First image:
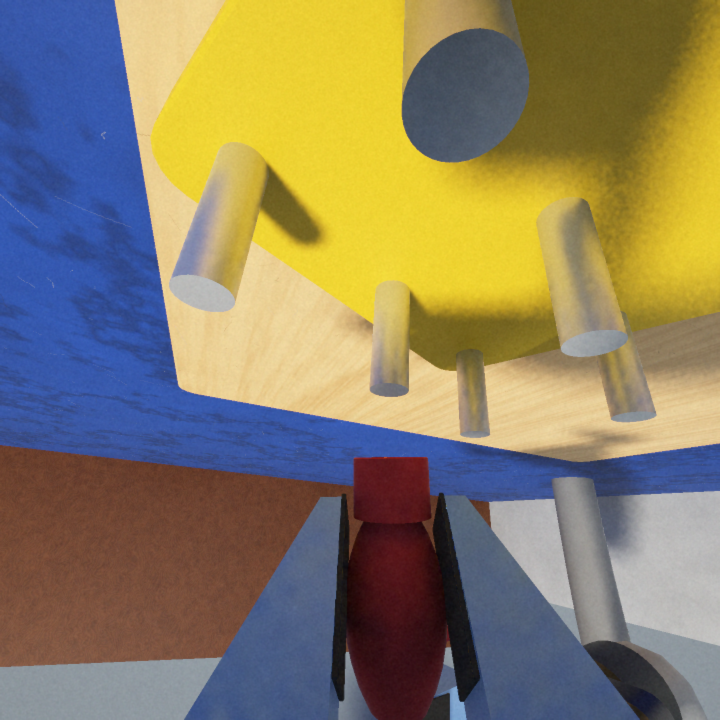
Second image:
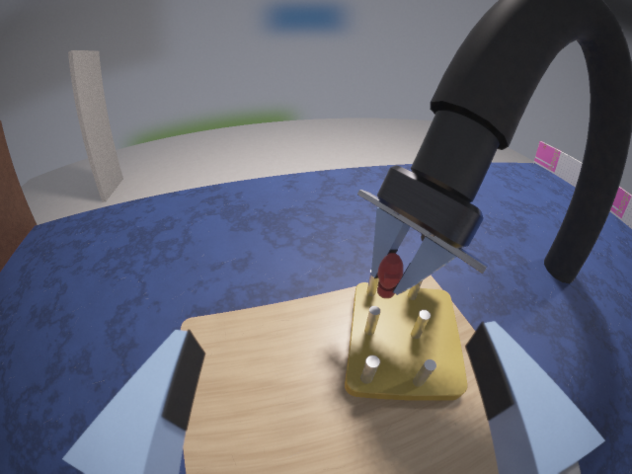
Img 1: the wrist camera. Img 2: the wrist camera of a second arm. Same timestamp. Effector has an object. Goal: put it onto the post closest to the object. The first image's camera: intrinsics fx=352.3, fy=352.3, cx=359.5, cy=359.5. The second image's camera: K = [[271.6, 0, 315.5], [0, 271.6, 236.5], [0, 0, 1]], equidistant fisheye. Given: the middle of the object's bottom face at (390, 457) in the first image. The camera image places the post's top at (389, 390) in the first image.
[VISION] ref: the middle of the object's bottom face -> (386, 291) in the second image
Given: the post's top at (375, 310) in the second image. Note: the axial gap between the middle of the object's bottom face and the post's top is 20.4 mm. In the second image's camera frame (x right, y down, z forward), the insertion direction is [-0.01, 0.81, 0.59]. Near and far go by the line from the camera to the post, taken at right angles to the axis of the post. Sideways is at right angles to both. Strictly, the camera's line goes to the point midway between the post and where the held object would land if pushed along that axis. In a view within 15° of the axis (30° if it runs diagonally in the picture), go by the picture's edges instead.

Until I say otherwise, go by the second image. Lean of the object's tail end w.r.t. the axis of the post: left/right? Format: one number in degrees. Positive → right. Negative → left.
-1

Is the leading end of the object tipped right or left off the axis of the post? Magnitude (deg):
right, 1°

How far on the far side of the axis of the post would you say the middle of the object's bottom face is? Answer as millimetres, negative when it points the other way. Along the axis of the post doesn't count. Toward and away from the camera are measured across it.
8.7

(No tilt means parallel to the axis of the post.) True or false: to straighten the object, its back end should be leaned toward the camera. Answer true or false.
false

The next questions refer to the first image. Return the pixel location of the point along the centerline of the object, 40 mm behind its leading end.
(396, 661)

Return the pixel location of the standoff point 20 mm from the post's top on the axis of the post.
(386, 462)

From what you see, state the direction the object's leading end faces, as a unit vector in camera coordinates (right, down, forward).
[-0.01, -0.96, 0.26]

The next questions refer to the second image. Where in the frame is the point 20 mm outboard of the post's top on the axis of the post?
(378, 296)

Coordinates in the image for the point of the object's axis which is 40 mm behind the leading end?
(392, 264)

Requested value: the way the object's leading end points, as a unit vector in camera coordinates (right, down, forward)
[0.08, 0.70, 0.71]

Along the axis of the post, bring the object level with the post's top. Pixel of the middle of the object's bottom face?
(382, 305)

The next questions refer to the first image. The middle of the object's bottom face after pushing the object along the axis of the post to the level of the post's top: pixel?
(392, 376)
